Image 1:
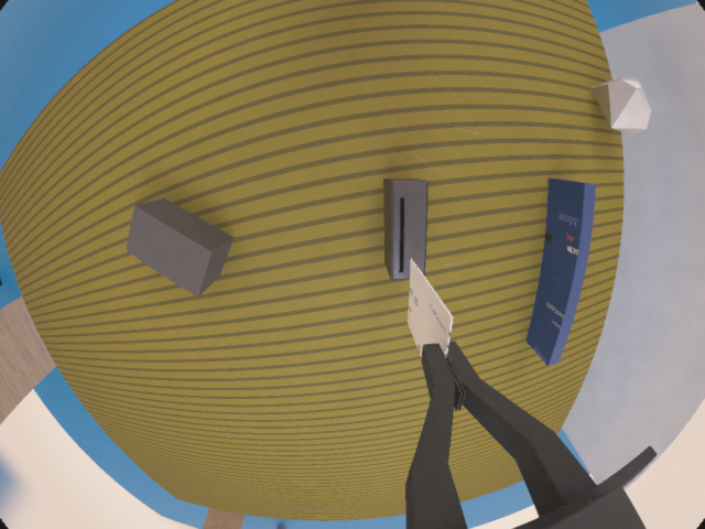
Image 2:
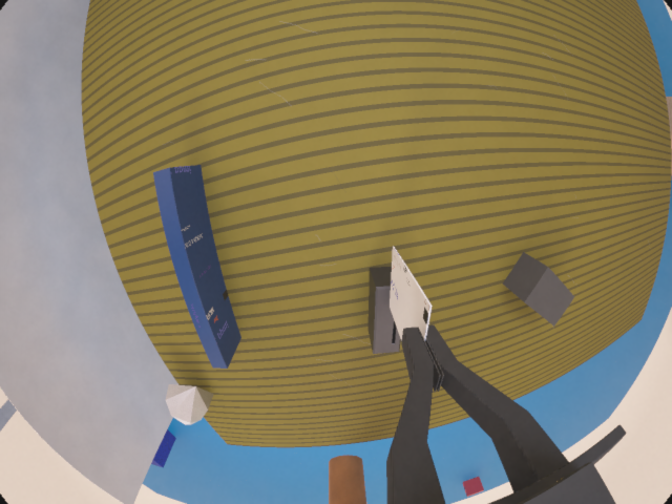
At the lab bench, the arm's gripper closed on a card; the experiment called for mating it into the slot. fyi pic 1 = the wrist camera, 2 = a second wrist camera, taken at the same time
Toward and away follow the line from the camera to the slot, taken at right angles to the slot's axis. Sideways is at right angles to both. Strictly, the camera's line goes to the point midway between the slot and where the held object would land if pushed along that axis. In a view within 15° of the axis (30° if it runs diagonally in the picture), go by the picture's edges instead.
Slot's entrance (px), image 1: (402,236)
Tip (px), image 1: (409,292)
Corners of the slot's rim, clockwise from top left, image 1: (400,198), (404,198), (403,273), (399,273)
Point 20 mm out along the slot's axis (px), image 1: (408,244)
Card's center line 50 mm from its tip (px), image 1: (426,326)
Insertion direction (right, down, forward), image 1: [-0.01, -0.34, 0.94]
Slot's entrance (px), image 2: (395,320)
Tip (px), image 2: (391,277)
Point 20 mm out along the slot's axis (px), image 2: (400,333)
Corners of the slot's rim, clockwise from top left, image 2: (396,293), (399,292), (394,343), (391,343)
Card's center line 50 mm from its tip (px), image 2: (407,311)
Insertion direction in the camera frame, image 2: [-0.01, -0.34, 0.94]
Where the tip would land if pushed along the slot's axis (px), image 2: (391,276)
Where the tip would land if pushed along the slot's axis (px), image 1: (409,291)
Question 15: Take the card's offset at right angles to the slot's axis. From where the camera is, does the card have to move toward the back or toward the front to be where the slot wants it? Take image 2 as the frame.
back
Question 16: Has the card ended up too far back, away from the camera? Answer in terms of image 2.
No
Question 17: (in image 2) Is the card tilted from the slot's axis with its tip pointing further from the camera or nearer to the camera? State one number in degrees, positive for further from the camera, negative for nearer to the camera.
0
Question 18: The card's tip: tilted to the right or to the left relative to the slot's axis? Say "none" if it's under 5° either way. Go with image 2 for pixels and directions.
none
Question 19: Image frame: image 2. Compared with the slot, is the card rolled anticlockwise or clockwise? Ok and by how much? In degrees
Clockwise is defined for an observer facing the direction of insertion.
0°
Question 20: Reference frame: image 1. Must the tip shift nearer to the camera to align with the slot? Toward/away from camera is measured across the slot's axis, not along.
Yes
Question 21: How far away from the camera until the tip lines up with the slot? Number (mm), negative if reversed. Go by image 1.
-41
